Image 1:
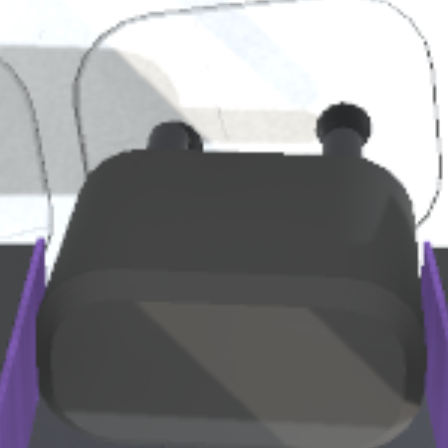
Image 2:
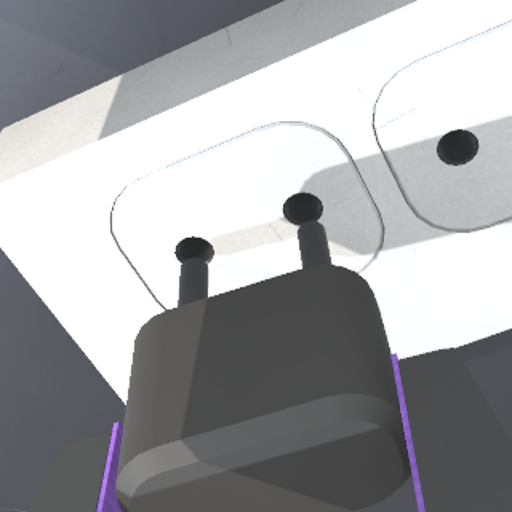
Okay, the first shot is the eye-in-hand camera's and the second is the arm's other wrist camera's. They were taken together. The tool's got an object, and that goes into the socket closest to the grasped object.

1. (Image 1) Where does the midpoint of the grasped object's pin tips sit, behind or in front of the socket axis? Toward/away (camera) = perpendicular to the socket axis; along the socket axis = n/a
in front

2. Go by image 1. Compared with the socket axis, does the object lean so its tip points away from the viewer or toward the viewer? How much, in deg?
toward, 1°

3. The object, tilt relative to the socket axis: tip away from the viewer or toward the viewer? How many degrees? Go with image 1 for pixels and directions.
toward, 1°

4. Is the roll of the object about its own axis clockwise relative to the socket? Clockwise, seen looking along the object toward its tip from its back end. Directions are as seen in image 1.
yes

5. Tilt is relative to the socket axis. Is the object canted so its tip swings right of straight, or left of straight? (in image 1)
Right

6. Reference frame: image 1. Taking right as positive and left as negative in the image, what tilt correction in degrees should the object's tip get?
-4°
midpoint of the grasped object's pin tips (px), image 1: [256, 140]
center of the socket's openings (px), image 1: [259, 137]
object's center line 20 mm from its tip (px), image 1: [245, 229]
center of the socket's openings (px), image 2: [247, 231]
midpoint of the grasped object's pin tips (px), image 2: [252, 249]
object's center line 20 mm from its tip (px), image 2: [257, 335]
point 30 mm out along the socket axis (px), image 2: [243, 371]
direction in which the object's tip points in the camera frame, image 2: [-0.06, -0.44, 0.89]
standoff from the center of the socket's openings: 3 mm
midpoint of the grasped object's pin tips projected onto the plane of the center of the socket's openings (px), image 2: [252, 236]
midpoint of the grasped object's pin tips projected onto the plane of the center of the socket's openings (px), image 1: [255, 128]

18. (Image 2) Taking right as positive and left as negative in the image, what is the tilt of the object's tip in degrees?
-3°

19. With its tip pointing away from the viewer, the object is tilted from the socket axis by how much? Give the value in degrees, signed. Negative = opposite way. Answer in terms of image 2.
3

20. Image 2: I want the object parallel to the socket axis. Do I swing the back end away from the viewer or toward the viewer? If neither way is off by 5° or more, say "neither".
neither
